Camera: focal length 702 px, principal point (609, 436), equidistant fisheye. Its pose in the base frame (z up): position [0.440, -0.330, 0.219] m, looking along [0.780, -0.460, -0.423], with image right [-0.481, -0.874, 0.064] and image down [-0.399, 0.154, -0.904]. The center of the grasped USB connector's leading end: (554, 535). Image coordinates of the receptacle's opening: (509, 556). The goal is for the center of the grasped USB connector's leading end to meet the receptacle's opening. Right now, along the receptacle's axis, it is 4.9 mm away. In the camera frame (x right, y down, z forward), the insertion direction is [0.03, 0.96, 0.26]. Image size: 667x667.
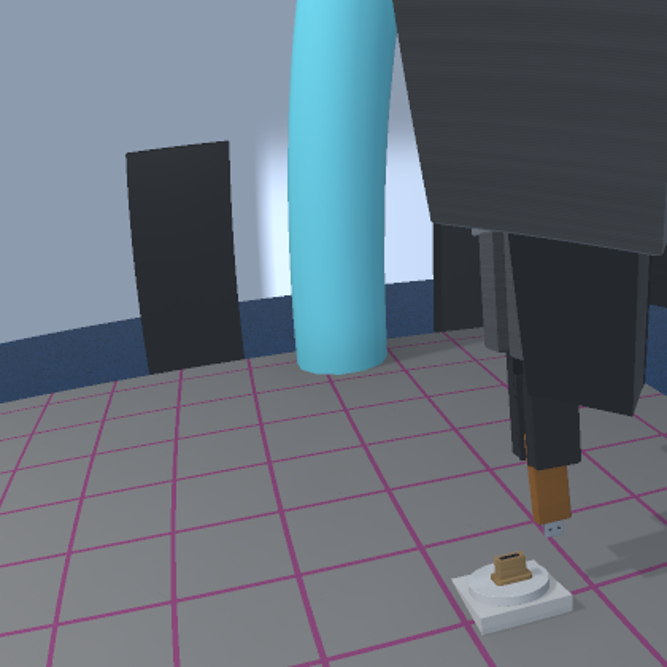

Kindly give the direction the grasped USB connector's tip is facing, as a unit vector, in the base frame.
[-0.23, -0.03, -0.97]
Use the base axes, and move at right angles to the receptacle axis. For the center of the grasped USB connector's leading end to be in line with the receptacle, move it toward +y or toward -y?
+y
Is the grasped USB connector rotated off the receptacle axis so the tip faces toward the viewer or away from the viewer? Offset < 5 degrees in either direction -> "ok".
ok
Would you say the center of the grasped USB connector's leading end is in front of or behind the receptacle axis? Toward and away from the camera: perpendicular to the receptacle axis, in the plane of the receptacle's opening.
behind
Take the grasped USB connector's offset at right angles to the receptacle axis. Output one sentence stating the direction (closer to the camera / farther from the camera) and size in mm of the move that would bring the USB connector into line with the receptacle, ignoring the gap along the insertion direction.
Move it 7.3 mm closer to the camera.
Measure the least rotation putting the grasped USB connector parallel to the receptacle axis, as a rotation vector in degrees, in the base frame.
[1, -2, 0]
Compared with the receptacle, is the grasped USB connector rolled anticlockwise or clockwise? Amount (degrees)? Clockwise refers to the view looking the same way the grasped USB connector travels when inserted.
Hard to tell from this view: probably between 16 degrees clockwise and 22 degrees anticlockwise. I'd look again from closer, or from another side.
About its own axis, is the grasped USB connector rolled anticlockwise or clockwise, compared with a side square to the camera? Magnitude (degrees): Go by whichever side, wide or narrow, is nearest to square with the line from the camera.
Hard to tell from this view: somewhere between 3 degrees clockwise and 34 degrees anticlockwise. A closer look or another angle would help.
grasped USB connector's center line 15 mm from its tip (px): (550, 501)
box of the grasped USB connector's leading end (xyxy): [544, 532, 563, 537]
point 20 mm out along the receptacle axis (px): (505, 510)
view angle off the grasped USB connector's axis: 68 degrees
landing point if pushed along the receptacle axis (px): (554, 546)
